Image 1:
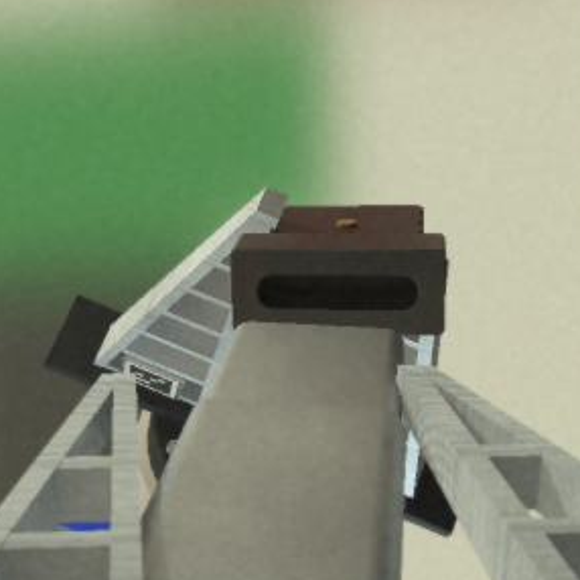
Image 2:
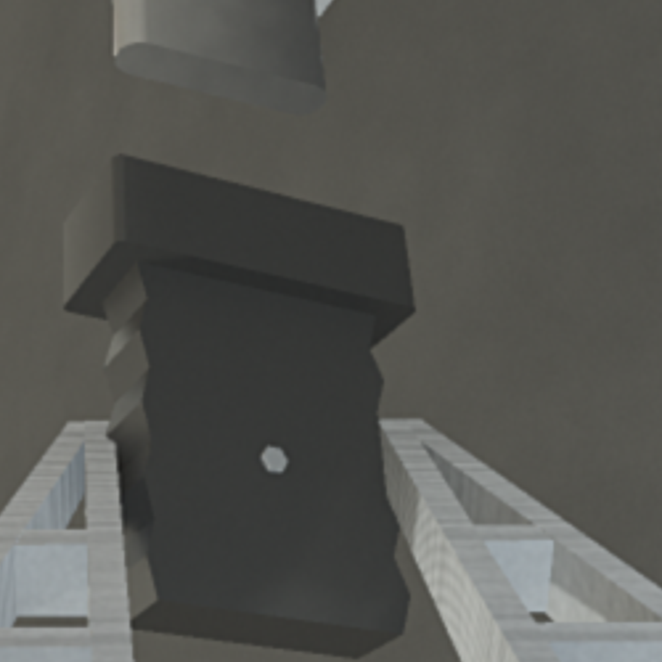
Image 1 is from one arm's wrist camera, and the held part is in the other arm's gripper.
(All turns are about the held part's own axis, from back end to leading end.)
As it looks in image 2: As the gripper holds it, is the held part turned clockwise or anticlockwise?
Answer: Clockwise

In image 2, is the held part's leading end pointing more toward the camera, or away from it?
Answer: Away

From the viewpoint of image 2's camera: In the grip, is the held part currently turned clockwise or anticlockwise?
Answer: Clockwise

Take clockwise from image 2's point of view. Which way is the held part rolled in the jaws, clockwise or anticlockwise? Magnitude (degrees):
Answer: 23° clockwise
